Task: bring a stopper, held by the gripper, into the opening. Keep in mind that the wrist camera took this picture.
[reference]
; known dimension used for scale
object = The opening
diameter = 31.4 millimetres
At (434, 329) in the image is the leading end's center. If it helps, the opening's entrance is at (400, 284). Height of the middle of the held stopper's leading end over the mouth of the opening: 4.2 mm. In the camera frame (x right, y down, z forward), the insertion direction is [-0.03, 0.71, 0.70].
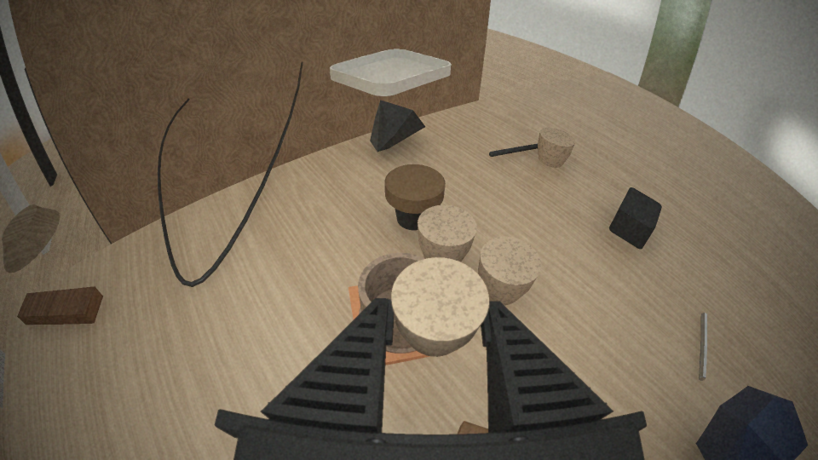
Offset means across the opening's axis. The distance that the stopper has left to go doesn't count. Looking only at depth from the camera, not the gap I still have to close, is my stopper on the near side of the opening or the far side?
It's on the near side.

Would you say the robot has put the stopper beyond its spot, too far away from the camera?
No

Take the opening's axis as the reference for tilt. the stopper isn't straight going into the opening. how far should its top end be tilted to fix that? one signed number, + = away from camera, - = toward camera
+3°

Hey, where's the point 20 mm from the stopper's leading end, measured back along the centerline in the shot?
(439, 303)

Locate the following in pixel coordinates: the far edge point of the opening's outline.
(403, 257)

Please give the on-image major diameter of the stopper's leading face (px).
60 px

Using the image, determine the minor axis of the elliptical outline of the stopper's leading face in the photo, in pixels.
52 px

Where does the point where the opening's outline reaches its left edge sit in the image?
(365, 281)

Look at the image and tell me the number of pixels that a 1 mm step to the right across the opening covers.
2.3

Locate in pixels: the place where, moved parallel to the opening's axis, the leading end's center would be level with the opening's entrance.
(433, 334)

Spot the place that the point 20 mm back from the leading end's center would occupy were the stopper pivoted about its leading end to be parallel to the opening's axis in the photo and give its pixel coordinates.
(439, 300)

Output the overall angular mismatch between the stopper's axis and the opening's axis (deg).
3°
